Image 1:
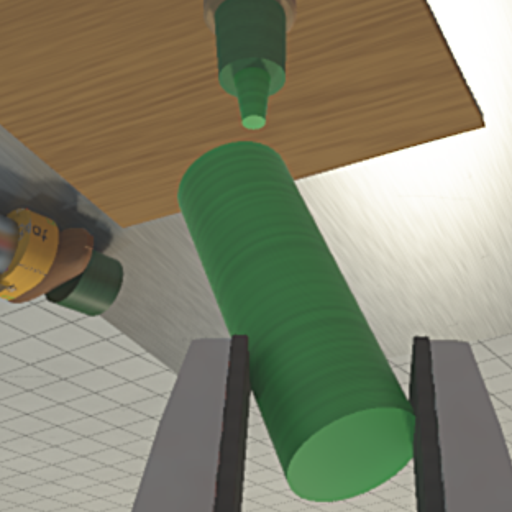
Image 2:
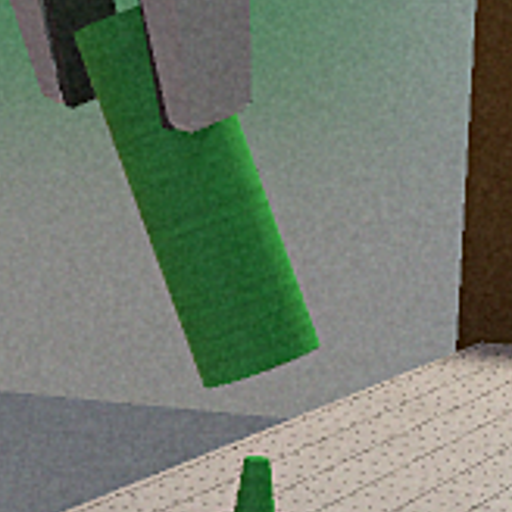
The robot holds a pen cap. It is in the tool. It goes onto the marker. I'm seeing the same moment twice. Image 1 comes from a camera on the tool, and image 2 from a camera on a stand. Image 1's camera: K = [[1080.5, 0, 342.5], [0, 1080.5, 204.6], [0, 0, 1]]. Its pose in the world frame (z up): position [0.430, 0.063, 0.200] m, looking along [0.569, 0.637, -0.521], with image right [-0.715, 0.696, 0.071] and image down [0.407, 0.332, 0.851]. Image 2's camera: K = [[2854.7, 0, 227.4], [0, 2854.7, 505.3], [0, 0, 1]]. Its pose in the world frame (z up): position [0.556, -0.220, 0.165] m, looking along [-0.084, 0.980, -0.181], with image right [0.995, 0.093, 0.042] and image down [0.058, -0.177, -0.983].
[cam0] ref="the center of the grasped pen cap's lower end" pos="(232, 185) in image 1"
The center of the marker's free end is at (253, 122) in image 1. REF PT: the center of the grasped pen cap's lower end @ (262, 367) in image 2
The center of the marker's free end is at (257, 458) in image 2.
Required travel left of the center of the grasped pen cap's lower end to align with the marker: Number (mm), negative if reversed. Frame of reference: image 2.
0.2

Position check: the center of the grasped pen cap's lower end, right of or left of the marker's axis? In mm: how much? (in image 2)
right, 0.2 mm

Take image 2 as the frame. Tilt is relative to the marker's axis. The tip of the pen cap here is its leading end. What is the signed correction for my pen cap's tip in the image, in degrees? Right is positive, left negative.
-23°

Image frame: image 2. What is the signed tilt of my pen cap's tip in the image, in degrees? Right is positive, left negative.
23°

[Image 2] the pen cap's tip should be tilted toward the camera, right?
no

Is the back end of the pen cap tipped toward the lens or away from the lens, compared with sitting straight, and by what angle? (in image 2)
Away from the lens, 3°

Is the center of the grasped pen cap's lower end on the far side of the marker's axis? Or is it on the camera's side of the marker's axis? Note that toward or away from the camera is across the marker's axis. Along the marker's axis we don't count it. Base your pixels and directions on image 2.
camera's side

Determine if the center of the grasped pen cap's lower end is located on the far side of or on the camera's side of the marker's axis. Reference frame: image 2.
camera's side

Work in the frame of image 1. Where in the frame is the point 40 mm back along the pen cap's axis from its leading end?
(328, 396)

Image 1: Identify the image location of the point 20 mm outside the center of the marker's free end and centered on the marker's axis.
(257, 237)

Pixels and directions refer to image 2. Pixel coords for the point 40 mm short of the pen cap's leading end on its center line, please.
(156, 76)

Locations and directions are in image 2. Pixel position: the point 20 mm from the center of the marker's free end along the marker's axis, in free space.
(263, 308)

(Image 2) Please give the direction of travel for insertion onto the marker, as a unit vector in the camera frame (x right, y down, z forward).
[-0.04, 0.98, 0.18]

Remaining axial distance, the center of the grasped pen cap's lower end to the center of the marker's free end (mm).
12.8 mm

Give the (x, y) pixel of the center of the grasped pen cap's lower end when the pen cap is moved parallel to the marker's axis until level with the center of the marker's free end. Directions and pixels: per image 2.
(258, 463)

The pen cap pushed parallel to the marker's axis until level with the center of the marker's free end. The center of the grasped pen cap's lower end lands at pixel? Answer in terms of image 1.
(231, 113)

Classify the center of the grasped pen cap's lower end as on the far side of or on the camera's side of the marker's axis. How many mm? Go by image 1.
camera's side, 2.4 mm

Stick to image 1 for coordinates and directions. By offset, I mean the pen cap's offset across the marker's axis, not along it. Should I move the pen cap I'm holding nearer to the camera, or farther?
I should move it farther.
